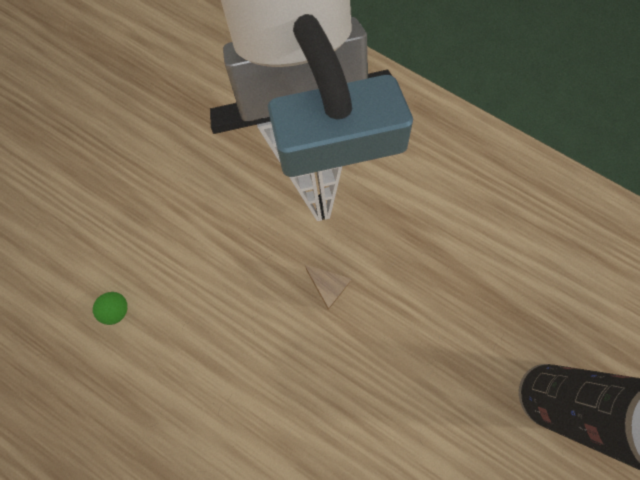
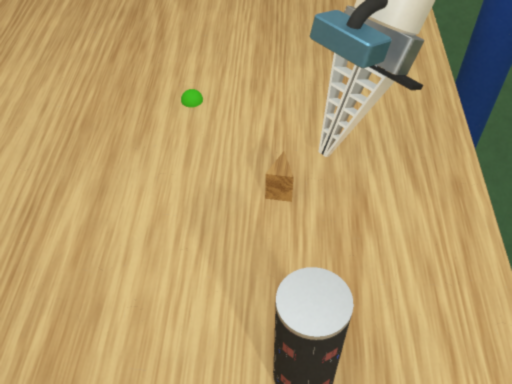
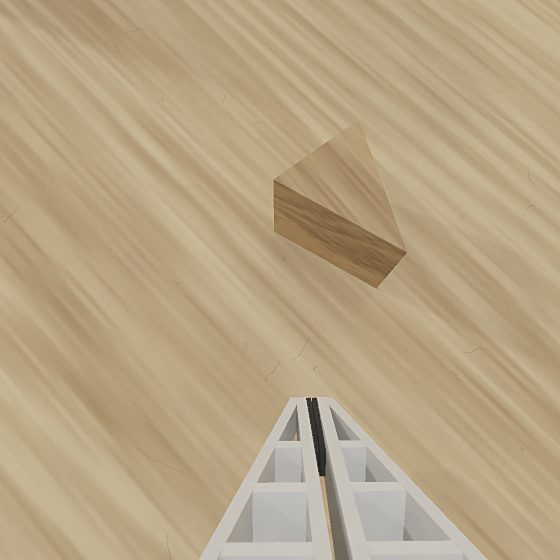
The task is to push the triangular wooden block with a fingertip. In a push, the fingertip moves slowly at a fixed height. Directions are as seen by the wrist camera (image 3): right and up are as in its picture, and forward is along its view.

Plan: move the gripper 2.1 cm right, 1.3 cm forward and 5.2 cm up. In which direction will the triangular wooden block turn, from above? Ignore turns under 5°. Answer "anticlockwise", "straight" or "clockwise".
anticlockwise
